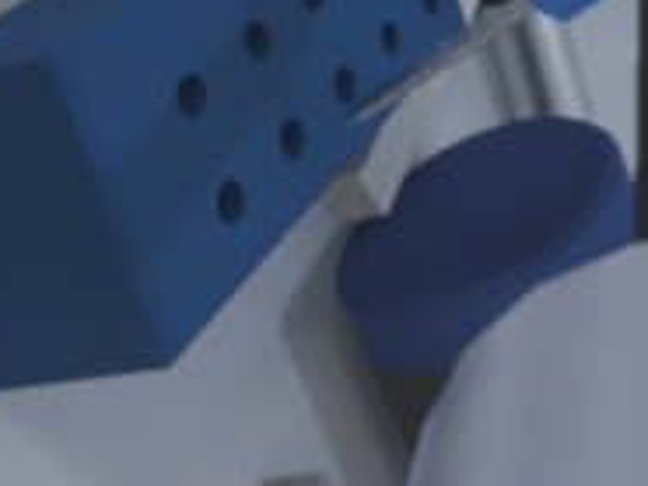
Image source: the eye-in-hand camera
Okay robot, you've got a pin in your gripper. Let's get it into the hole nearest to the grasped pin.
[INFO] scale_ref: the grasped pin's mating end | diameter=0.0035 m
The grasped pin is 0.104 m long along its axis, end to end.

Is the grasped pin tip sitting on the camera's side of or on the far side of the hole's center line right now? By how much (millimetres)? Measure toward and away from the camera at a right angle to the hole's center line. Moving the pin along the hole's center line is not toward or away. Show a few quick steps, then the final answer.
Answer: Leading end at (339, 124), hole at (292, 138)
Gap along the axis ≈ 9.5 mm
Pushed straight in, it lands at (288, 134)
Its miss has a component of 4.0 px towards the camera
Scale that way ≈ 4.06 px/mm
Offset = 4.0 / 4.06 = 1.0 mm
Answer: 1.0 mm to the camera's side
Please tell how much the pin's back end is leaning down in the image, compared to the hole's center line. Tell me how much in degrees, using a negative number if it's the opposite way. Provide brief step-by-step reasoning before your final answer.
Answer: Leading end at (339, 124)
30 mm back along its center line: (490, 26)
If it were straight, that would be at (513, 91)
The difference has a component of 67.7 px up in the image
At about 7.04 px/mm, that's 67.7 / 7.04 = 9.6 mm
Its back end leans asin(9.6 / 30) = 19° that way, so its leading end points down in the image
Answer: -19
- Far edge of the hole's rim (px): (304, 136)
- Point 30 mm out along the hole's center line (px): (460, 106)
